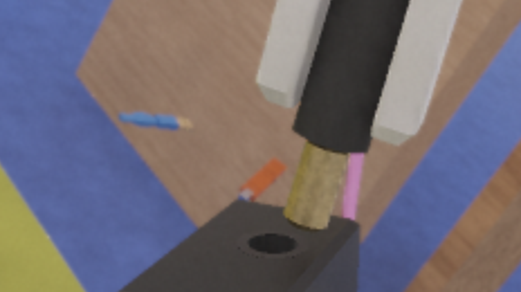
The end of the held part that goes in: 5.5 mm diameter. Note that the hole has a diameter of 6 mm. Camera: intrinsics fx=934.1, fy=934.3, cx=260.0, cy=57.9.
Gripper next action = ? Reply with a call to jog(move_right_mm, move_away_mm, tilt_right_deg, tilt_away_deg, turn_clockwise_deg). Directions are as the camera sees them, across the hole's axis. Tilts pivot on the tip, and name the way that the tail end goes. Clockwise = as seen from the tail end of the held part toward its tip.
jog(-3.6, 0.8, -15, -4, 0)
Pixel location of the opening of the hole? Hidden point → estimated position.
(272, 243)
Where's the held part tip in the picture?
(303, 225)
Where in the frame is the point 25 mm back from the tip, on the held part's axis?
(365, 26)
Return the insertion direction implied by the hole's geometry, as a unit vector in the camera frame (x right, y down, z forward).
[-0.02, 0.98, 0.21]
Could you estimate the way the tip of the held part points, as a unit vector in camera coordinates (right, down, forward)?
[-0.28, 0.95, 0.15]
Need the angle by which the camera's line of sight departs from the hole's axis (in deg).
67°
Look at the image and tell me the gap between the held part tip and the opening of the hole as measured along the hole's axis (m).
0.0029 m
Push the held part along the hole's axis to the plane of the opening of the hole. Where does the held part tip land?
(302, 247)
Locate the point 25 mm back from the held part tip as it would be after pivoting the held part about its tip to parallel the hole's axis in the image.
(310, 19)
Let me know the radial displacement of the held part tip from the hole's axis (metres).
0.0037 m
